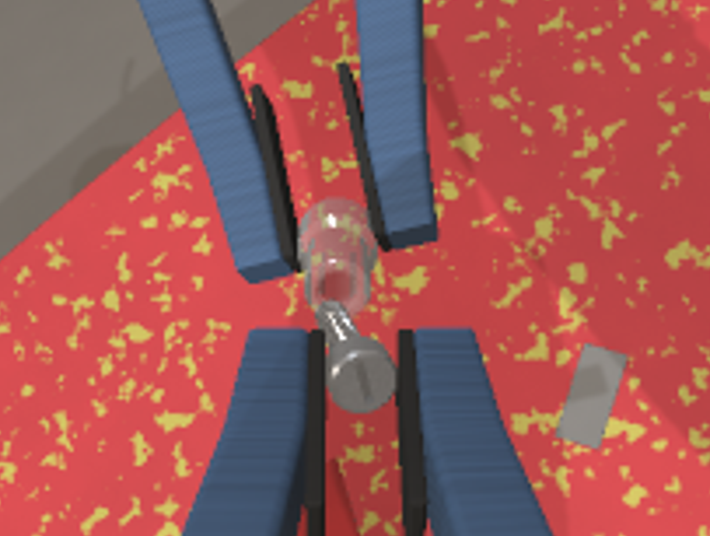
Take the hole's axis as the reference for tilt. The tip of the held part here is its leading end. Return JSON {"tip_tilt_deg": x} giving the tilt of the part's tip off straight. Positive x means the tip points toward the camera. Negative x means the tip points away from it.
{"tip_tilt_deg": -3}

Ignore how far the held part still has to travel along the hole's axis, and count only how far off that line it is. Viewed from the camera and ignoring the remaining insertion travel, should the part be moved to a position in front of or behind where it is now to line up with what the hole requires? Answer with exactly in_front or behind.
behind

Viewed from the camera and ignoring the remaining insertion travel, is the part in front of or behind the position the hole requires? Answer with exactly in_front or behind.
in_front

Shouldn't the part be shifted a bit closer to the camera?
No

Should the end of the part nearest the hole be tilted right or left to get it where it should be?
right

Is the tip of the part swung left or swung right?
It's swung left.

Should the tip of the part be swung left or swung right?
It should be swung right.

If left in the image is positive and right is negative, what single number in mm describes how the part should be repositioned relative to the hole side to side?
-1 mm

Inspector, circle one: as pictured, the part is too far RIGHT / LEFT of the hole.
Left
